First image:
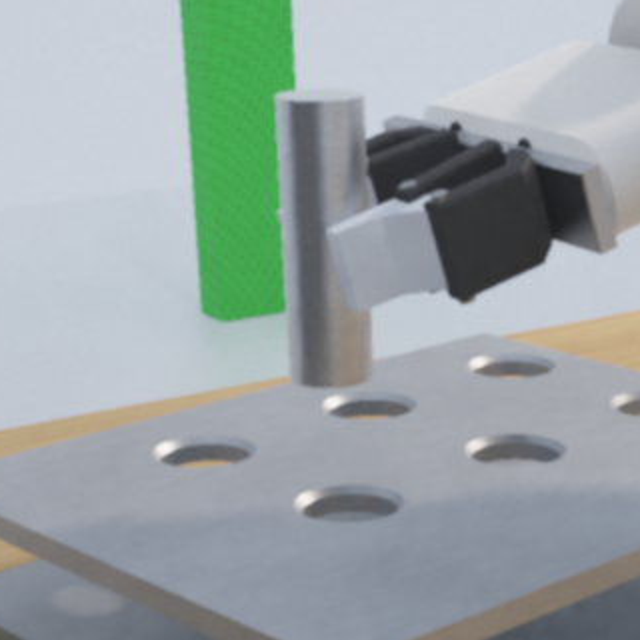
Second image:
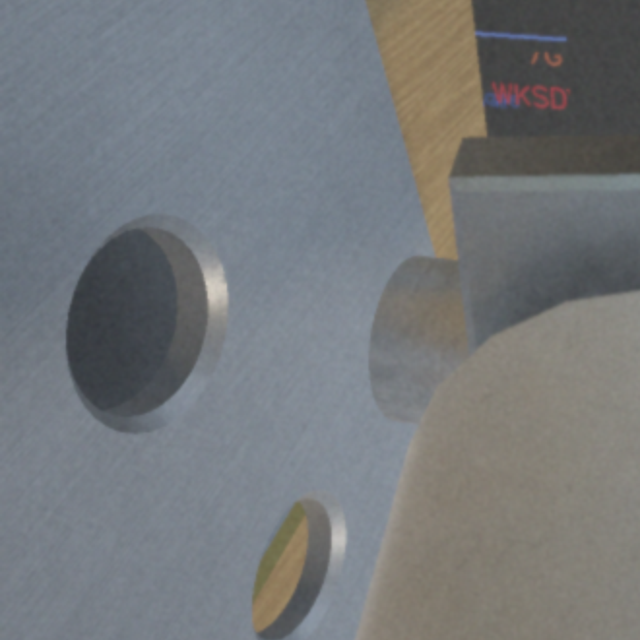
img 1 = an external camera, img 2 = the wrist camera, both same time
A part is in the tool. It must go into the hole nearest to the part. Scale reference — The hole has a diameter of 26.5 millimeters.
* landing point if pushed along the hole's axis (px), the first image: [336, 506]
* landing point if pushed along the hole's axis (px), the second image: [175, 302]
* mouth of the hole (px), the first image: [349, 503]
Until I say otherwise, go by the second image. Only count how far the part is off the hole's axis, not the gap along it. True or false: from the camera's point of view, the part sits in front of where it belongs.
False
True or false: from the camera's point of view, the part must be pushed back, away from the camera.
False
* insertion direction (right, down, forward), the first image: [0.00, 0.91, 0.41]
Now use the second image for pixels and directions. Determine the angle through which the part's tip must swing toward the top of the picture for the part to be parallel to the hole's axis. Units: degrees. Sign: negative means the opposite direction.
0
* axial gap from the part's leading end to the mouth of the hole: 36.5 mm
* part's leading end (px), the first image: [331, 376]
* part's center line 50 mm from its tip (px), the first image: [323, 185]
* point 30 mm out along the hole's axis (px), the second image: [351, 355]
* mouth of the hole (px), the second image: [156, 324]
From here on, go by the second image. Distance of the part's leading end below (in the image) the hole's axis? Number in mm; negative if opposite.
-3.4
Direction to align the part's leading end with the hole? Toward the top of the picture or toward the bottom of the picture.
down
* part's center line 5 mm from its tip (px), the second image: [445, 343]
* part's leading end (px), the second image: [411, 338]
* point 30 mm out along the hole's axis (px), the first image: [345, 397]
